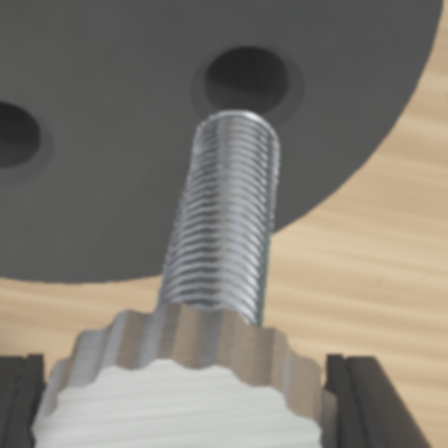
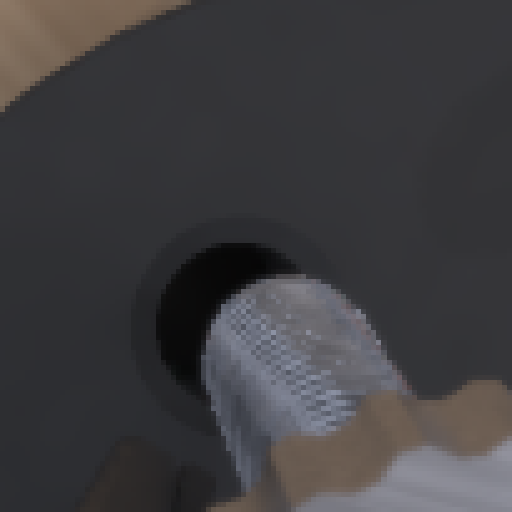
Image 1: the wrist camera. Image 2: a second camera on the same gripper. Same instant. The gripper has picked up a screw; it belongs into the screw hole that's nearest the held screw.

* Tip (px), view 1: (236, 146)
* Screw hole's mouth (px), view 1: (247, 90)
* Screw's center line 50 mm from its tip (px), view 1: (196, 390)
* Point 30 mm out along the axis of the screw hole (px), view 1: (261, 229)
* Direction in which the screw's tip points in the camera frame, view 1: [0.12, -0.53, 0.84]
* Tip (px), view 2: (286, 355)
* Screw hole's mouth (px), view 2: (241, 328)
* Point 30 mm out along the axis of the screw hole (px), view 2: (282, 361)
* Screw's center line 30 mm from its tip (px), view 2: (360, 500)
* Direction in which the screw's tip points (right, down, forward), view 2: [-0.20, -0.26, 0.94]
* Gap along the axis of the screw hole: 13.0 mm
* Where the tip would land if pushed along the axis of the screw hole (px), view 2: (268, 341)
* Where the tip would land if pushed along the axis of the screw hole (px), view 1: (231, 91)
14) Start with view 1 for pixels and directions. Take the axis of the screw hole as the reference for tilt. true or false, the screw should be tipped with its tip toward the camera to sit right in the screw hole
true
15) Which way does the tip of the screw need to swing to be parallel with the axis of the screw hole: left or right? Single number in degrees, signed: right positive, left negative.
-7
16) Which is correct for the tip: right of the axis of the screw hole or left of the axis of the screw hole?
Left
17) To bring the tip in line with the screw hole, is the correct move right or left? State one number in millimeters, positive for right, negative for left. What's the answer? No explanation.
2.2
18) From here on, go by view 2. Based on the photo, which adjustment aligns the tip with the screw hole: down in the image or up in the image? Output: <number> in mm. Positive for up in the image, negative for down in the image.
1.0
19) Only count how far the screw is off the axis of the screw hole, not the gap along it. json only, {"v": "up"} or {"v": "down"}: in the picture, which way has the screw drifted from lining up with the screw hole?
{"v": "down"}
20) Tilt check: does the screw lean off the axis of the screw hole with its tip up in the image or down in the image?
Up
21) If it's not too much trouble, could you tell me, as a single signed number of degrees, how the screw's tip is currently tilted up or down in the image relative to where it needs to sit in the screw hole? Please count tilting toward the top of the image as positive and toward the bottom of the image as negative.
+11°
